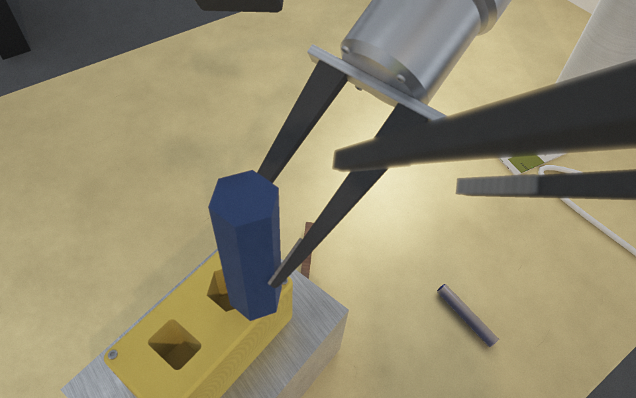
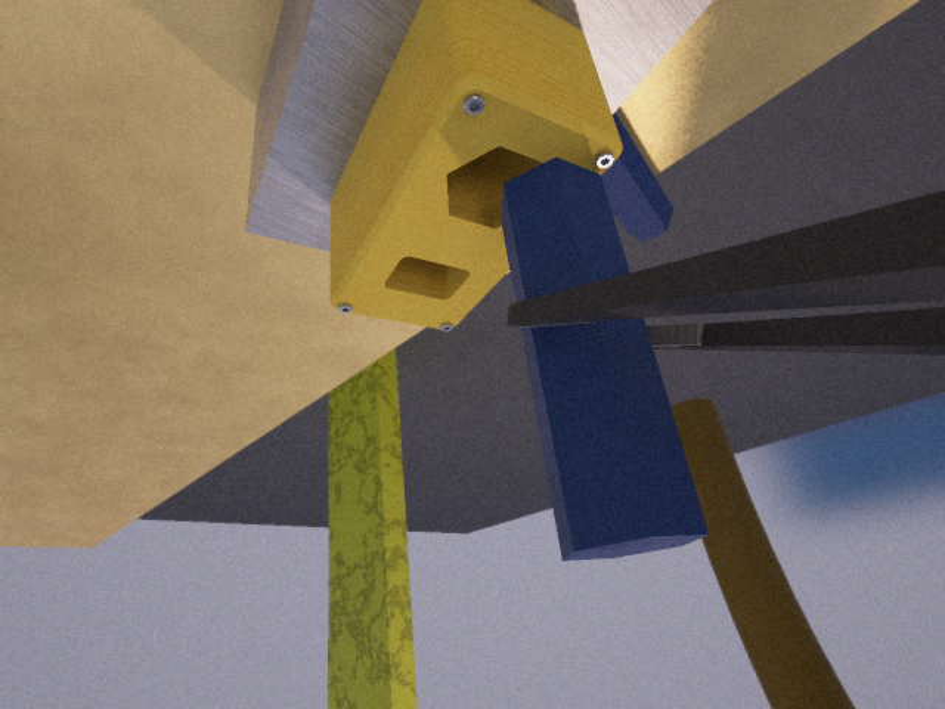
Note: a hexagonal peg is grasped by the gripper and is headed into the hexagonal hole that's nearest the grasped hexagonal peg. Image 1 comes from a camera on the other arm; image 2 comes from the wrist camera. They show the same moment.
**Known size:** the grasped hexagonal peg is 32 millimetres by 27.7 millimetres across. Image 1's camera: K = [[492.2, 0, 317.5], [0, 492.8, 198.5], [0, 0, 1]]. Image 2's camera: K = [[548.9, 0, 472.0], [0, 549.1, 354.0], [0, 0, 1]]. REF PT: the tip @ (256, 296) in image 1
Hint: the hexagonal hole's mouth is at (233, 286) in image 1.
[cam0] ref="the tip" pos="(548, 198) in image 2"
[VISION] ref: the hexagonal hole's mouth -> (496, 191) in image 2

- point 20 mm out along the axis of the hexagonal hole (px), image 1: (229, 271)

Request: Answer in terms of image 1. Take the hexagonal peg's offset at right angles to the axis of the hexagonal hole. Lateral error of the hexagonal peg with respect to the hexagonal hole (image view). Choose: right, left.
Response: Right

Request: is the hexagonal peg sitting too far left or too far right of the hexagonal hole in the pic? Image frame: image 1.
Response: too far right
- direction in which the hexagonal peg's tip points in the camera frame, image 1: [-0.05, 0.60, 0.80]
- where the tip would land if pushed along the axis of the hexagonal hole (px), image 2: (548, 196)
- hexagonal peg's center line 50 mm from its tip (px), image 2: (584, 348)
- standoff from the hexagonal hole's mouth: 1.1 mm

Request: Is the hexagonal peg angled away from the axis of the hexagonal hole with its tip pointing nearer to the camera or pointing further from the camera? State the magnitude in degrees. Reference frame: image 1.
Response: 0°
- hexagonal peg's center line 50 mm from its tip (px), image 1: (251, 253)

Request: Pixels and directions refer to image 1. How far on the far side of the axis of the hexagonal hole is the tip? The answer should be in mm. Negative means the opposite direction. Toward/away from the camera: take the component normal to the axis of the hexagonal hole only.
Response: -9.5
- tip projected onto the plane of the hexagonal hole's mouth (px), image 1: (256, 297)

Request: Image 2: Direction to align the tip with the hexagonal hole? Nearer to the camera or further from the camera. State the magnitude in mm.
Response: nearer, 7.3 mm

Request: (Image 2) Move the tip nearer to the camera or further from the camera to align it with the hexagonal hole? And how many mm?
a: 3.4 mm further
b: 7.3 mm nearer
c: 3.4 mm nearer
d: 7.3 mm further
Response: b
